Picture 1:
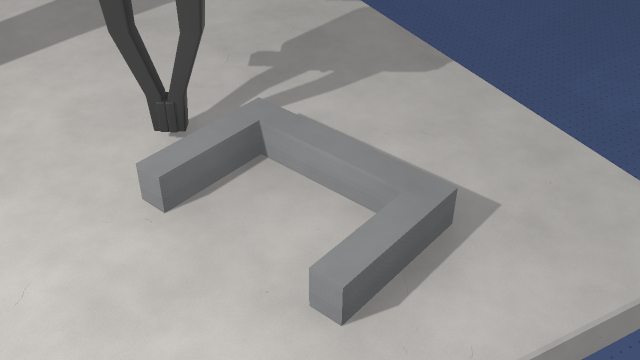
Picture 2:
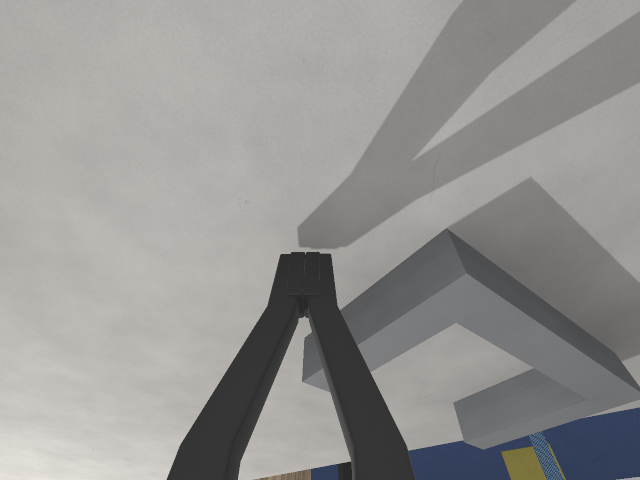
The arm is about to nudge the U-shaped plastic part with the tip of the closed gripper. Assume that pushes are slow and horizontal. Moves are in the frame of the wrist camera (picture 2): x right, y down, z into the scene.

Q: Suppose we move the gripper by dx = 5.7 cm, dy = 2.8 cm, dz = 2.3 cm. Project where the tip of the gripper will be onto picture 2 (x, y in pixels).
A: [418, 315]

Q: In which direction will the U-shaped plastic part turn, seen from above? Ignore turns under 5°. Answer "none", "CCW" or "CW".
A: none

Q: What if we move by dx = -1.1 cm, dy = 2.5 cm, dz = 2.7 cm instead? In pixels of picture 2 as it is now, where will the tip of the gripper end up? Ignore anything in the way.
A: [287, 306]

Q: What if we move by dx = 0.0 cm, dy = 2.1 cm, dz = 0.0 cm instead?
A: [306, 309]

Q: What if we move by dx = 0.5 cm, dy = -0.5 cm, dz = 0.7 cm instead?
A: [316, 251]
